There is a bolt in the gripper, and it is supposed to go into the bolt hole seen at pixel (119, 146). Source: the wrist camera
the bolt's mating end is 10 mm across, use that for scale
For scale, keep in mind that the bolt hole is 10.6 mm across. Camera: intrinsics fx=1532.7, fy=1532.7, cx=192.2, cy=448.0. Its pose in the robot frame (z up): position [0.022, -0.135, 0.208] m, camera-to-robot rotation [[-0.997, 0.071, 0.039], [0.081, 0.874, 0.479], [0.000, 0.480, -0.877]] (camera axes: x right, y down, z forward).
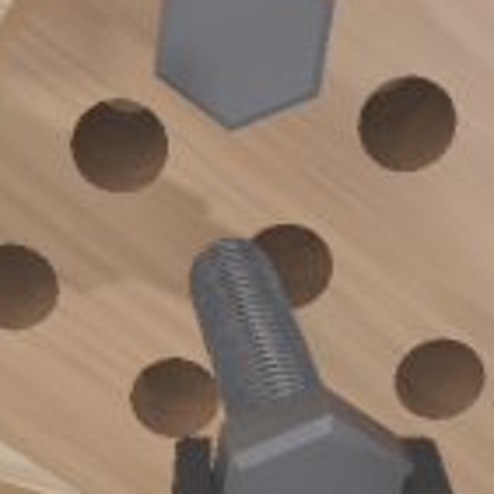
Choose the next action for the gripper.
Tilt the bolt's back end 7° left, pivoting on its leading end. Move the bolt 13 mm left and 14 mm toward the camera. Then guide it straight in.
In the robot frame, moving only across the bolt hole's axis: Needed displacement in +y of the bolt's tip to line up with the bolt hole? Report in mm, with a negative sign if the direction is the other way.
-16
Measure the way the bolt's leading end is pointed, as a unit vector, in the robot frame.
[0.11, -0.01, -0.99]
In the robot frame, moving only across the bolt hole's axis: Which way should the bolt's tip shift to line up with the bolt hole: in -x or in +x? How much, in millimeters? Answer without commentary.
+x, 11 mm
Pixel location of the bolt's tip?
[230, 277]
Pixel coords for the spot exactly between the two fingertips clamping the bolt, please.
[303, 453]
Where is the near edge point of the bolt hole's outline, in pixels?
[120, 98]
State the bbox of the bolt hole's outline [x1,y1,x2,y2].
[70, 98, 168, 193]
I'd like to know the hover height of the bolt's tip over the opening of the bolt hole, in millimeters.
1 mm
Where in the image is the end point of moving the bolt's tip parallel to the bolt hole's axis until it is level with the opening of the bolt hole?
[230, 275]
